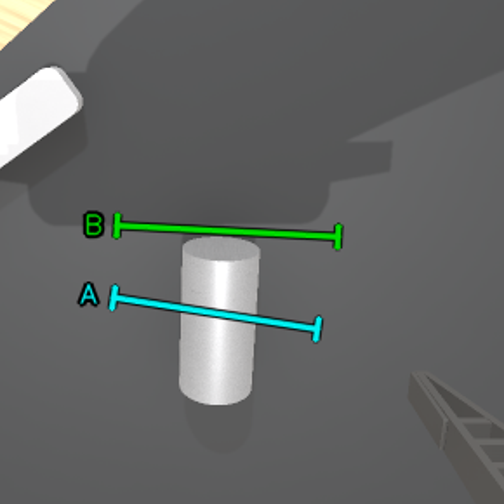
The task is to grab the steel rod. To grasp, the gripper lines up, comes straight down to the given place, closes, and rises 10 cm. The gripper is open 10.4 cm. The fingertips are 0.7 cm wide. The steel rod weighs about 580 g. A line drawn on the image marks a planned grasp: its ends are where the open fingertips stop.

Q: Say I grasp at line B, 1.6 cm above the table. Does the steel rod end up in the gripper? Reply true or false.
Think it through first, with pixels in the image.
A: Open fingertips: [117, 225] and [338, 236]
Way in: clear.
Between the pads: nothing. They close 0.4 cm to the side of it.
Answer: false
